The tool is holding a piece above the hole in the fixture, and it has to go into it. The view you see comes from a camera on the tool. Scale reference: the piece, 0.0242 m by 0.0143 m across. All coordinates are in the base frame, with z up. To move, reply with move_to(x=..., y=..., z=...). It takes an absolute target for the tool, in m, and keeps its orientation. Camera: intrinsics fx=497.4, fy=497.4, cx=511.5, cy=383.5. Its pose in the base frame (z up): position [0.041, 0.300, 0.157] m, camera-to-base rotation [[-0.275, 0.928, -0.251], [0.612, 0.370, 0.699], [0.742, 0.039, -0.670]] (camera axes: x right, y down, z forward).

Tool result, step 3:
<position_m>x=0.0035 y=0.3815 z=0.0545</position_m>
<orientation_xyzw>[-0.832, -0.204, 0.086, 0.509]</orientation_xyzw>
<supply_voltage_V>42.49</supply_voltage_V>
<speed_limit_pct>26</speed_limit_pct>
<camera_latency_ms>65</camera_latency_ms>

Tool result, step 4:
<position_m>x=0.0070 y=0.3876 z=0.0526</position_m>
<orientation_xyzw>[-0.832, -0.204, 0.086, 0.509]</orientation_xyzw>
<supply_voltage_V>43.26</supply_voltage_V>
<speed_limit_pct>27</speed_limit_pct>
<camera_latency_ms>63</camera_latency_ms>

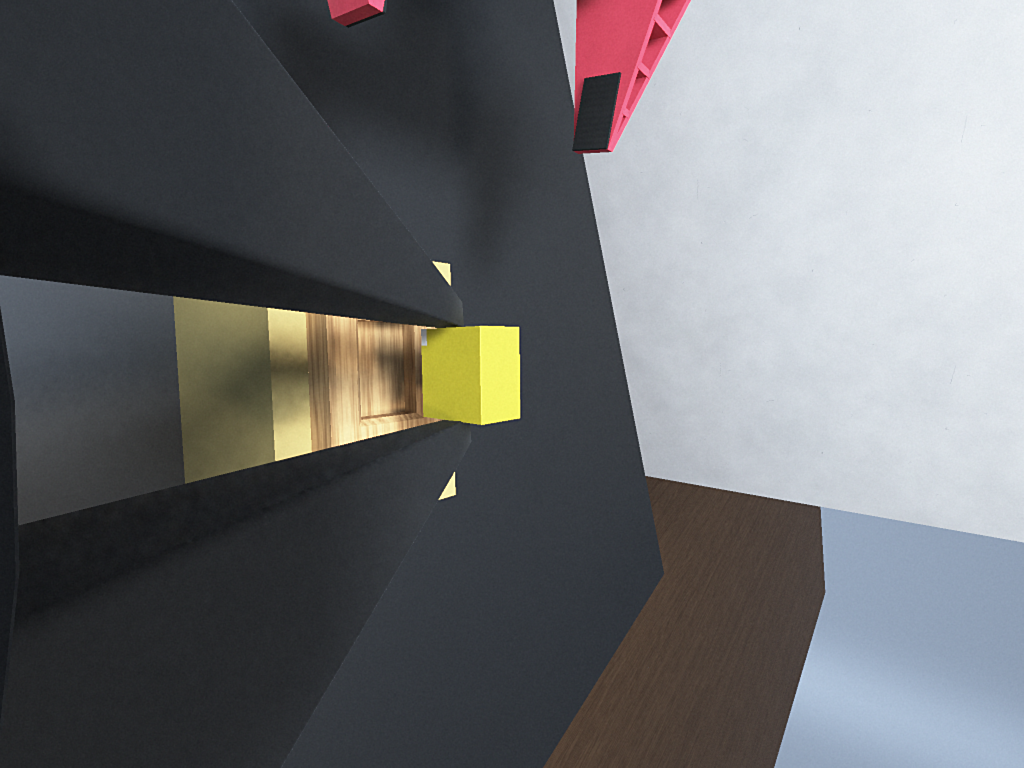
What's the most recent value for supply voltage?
43.26 V
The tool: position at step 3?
x=0.0035 y=0.3815 z=0.0545
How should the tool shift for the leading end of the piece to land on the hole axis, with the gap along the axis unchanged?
move_to(x=0.0060, y=0.3891, z=0.0526)
